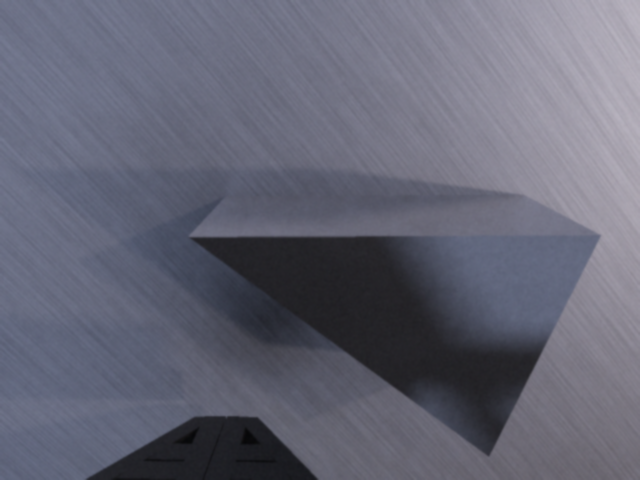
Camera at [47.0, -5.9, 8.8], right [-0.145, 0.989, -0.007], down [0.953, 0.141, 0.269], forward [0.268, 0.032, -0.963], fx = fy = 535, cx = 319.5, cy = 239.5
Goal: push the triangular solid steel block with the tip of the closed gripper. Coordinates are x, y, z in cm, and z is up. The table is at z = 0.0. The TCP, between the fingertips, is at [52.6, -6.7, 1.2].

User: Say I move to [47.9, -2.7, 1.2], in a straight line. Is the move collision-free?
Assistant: No.

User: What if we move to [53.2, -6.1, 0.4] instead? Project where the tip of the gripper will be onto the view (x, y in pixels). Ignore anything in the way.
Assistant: [262, 443]
